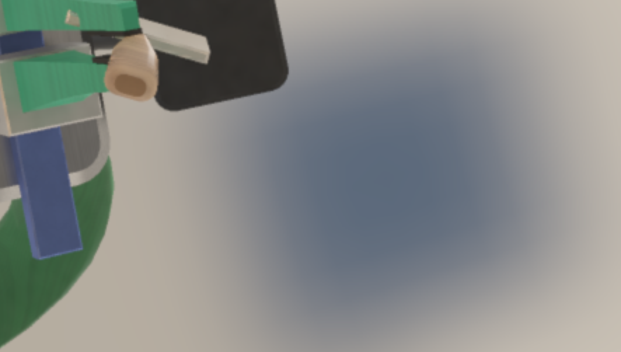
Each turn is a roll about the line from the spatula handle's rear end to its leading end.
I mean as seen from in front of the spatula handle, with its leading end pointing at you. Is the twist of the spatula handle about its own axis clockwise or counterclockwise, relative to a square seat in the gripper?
Clockwise
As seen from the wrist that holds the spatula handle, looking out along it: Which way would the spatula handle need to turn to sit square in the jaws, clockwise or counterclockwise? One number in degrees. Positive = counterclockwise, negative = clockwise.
-26
